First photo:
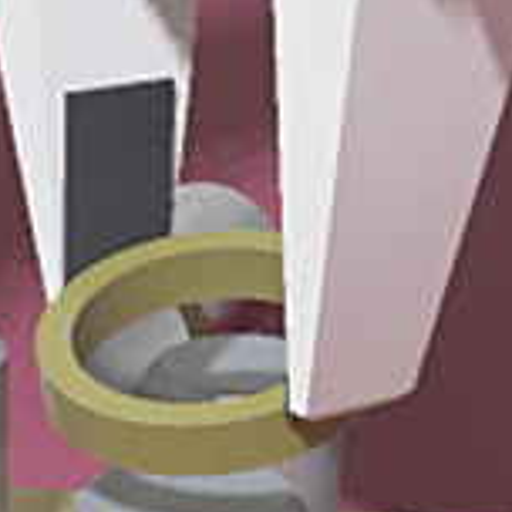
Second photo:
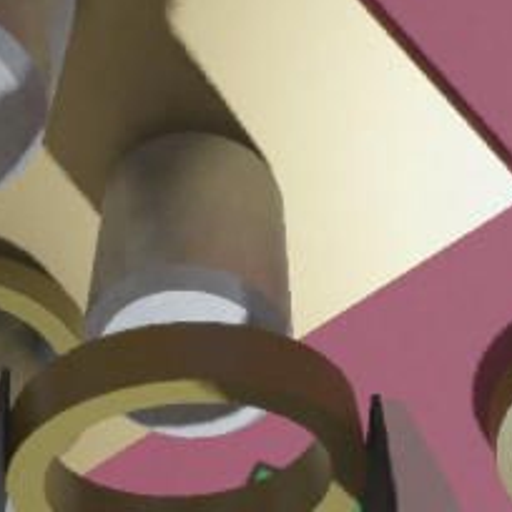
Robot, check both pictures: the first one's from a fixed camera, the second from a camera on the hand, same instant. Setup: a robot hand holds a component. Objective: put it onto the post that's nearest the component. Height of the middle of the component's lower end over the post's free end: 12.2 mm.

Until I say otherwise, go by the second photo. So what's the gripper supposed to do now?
Tilt the component's rear end 7 deg left and 16 deg towards the camera, pivoting on its leading end. Move the component 0.30 cm away from the camera. Then push it straight on.
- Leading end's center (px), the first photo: [215, 374]
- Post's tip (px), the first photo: [191, 488]
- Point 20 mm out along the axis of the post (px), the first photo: [196, 309]
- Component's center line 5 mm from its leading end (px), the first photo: [210, 334]
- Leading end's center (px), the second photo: [183, 423]
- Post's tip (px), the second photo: [186, 365]
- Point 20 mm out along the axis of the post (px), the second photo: [181, 504]
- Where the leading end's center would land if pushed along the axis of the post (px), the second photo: [186, 344]
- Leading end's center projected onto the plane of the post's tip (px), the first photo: [212, 481]

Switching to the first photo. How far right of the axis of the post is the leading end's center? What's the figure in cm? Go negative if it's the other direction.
0.22

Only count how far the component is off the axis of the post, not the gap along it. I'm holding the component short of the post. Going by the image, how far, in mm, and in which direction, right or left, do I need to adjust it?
2.2 mm, left
